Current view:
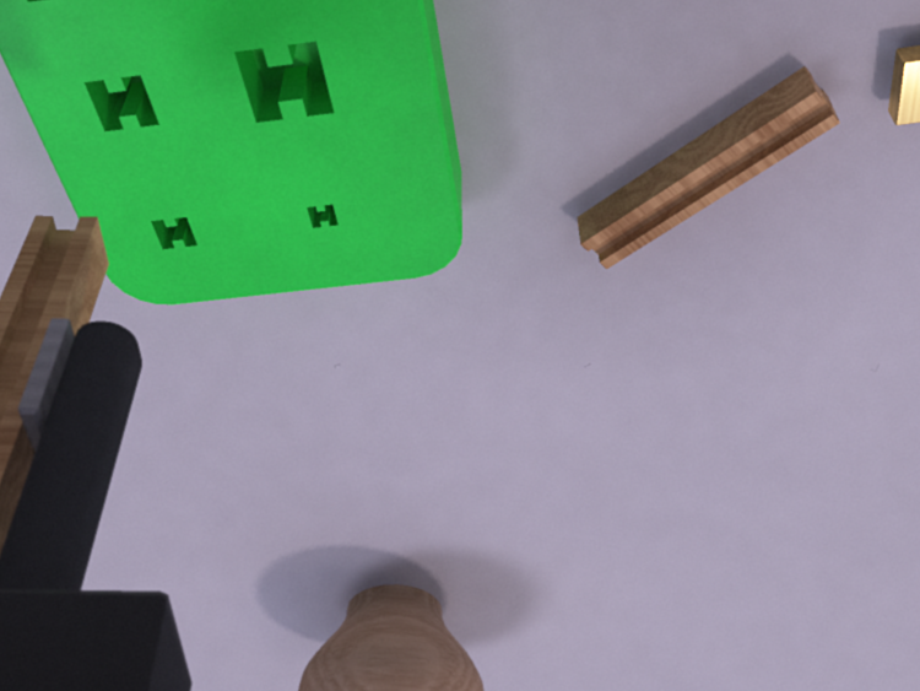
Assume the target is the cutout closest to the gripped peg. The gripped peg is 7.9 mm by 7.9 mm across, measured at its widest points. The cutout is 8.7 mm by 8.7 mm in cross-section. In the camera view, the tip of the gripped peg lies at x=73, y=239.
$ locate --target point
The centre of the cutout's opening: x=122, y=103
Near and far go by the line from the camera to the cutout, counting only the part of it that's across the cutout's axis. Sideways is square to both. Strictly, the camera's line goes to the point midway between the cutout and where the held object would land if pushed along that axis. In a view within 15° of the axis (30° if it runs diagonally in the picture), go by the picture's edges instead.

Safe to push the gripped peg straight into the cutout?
Not yet. Turn the gripped peg 9.7° anticlockwise, as seen from its rear end. Then guide it straight in.
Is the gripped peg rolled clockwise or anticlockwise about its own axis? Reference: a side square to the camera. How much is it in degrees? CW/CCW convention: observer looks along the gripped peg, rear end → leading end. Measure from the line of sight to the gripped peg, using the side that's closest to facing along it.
26.6° anticlockwise
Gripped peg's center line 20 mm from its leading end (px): x=31, y=347
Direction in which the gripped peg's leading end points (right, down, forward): [0.00, -0.69, 0.72]
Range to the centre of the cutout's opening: 17.7 cm
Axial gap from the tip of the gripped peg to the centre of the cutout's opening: 31.4 mm
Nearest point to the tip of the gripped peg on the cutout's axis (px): x=71, y=235
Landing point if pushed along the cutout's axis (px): x=123, y=107
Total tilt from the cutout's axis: 0.0°
